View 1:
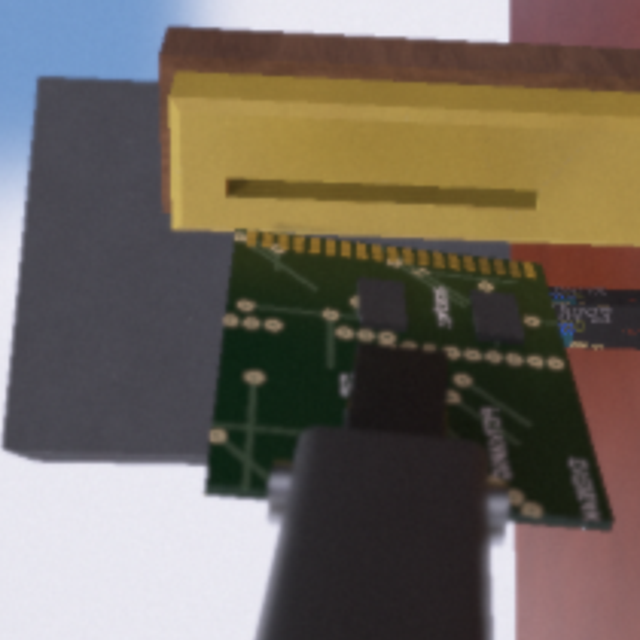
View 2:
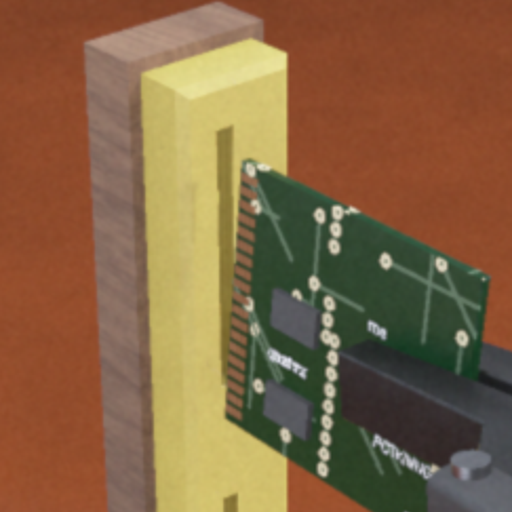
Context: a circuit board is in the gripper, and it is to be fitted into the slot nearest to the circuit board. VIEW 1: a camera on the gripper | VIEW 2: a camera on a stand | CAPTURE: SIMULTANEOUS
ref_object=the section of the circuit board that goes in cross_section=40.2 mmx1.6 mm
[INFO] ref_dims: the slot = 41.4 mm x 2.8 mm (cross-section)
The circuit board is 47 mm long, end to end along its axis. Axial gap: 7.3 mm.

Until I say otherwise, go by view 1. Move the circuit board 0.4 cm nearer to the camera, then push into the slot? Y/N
No. Twist the circuit board 5° anticlockwise, as seen from its back end. Then make that move, and guide it straight in.

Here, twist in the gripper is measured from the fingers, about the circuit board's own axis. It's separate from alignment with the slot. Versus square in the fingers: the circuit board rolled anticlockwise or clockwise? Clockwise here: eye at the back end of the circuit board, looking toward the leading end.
clockwise
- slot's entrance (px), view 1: (383, 194)
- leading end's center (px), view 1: (389, 250)
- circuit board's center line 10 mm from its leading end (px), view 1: (393, 293)
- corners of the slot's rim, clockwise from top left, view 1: (227, 178), (538, 191), (536, 209), (227, 197)
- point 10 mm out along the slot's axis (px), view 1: (387, 233)
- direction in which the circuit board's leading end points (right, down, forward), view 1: [-0.05, -0.50, 0.86]
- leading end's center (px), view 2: (236, 291)
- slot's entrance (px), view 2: (227, 260)
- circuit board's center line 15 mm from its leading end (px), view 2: (304, 330)
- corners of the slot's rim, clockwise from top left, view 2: (217, 131), (233, 125), (236, 380), (221, 386)
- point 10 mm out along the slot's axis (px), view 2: (271, 284)
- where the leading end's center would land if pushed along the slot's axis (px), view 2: (204, 273)
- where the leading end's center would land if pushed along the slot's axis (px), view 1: (387, 221)

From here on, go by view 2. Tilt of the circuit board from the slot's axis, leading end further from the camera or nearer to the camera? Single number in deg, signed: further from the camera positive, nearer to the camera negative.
0
